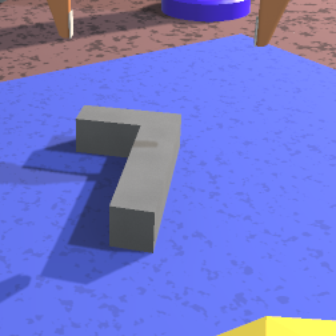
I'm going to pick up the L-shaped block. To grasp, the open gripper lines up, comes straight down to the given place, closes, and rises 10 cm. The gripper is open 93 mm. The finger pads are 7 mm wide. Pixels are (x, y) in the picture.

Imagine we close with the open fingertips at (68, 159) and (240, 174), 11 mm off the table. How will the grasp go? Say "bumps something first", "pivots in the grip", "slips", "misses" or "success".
success
